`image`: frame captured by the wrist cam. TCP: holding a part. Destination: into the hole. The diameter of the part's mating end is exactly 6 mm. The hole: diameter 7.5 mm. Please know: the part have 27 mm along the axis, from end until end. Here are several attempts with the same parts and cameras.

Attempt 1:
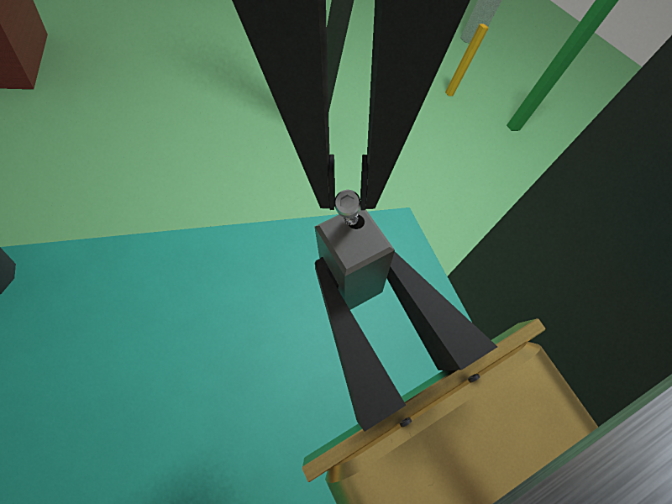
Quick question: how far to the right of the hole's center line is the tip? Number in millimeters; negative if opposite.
-2.1

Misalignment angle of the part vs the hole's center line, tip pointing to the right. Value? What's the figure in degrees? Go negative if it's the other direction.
3

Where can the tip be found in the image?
(351, 218)

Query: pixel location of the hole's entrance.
(356, 221)

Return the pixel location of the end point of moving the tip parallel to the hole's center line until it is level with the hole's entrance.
(351, 221)

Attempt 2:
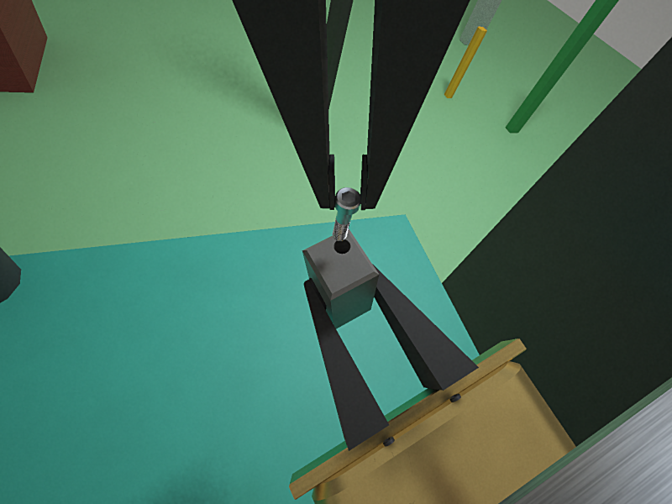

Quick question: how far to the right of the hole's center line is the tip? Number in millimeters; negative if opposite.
-1.1

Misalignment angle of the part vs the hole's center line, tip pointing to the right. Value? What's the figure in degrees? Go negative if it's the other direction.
-8

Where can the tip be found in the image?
(339, 235)

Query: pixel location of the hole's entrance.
(342, 246)

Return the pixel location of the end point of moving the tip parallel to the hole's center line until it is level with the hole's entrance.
(339, 247)

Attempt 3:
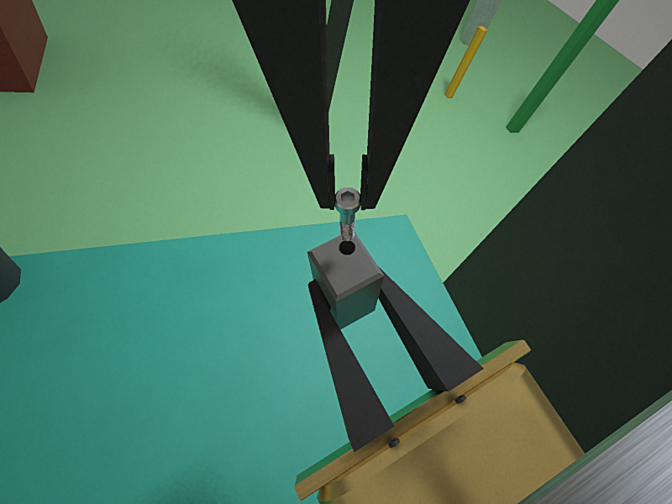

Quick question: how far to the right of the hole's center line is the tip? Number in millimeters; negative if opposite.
0.0

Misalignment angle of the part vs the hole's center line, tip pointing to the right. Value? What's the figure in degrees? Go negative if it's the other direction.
0

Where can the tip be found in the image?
(347, 235)

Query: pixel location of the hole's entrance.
(347, 247)

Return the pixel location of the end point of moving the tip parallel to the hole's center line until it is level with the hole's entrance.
(347, 247)

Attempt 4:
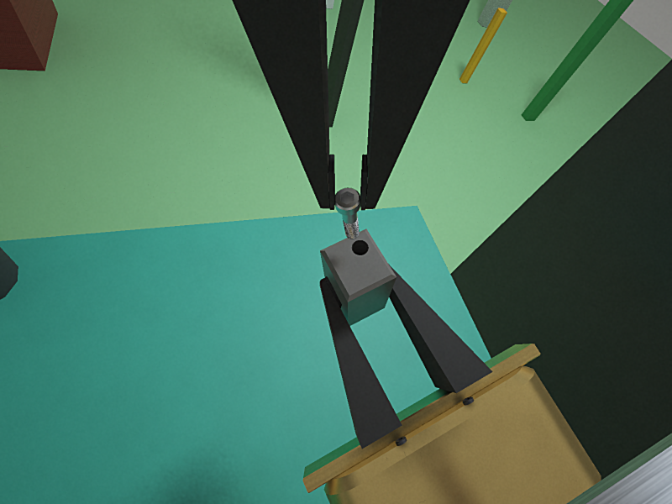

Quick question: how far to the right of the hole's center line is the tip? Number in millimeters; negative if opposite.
-3.7

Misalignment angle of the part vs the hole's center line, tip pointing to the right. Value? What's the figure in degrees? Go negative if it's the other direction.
5

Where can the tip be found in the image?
(352, 233)

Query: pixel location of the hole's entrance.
(360, 247)

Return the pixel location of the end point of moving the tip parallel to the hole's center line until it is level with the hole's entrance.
(351, 244)

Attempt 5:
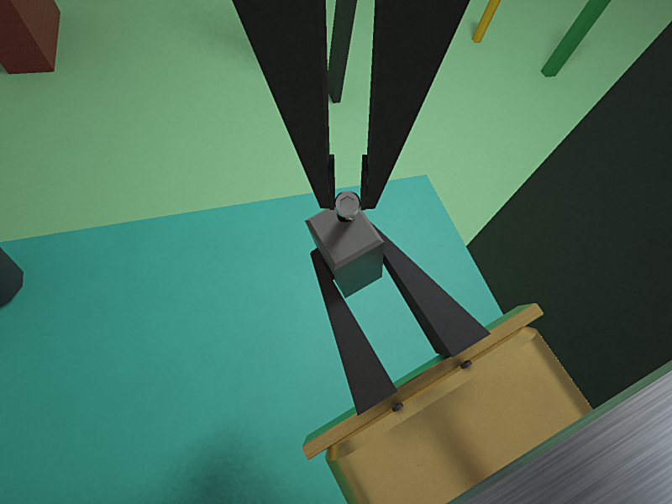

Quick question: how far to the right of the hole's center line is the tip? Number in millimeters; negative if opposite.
2.2

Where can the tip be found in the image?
(350, 213)

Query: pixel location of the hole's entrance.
(345, 214)

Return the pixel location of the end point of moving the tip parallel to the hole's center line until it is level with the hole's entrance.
(350, 215)

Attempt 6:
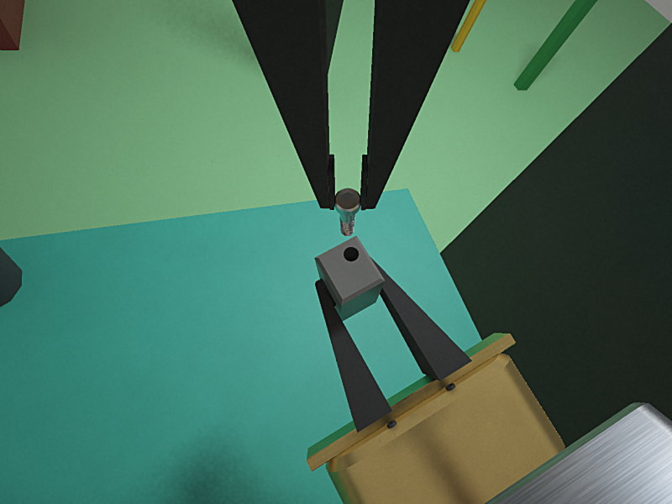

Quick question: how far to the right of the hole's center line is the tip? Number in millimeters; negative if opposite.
-2.1

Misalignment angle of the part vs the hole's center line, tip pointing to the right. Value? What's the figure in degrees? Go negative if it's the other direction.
0

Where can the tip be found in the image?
(347, 230)

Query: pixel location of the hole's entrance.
(351, 254)

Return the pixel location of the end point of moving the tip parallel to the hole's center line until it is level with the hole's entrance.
(347, 249)

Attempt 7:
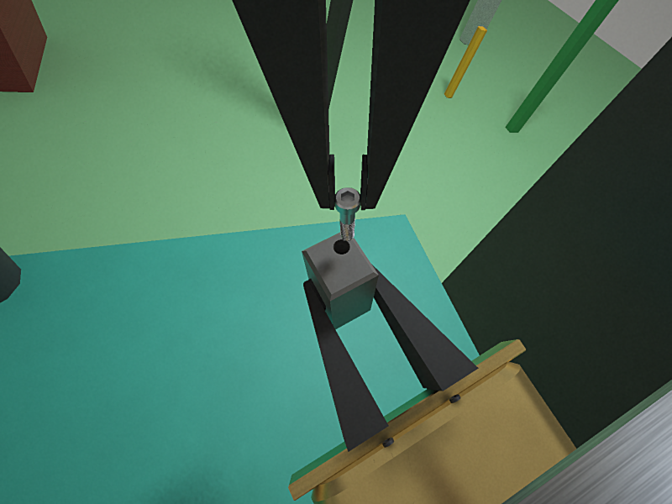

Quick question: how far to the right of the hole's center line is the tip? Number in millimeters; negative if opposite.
2.4

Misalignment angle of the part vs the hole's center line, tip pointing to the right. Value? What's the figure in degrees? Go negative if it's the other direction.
0

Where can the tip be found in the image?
(347, 235)

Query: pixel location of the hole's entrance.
(341, 246)

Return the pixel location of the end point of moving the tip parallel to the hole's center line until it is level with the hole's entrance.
(347, 247)

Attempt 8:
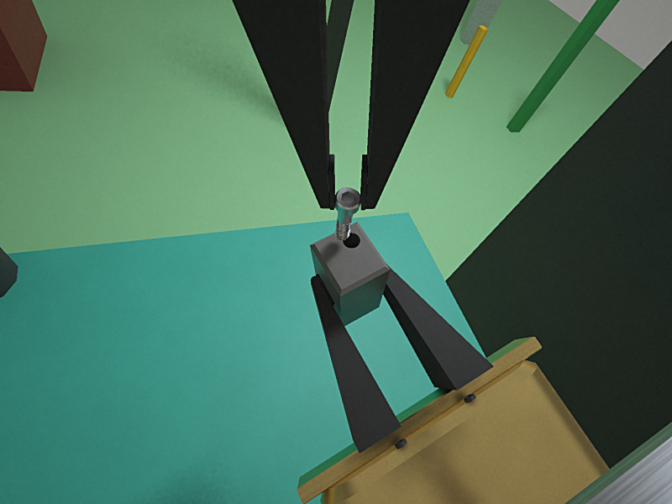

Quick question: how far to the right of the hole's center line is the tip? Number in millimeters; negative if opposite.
-4.1

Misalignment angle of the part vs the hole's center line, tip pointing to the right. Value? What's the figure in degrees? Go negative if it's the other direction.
-5

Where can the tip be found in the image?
(341, 234)

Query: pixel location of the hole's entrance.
(351, 240)

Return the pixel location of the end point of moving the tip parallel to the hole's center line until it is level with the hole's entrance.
(341, 239)
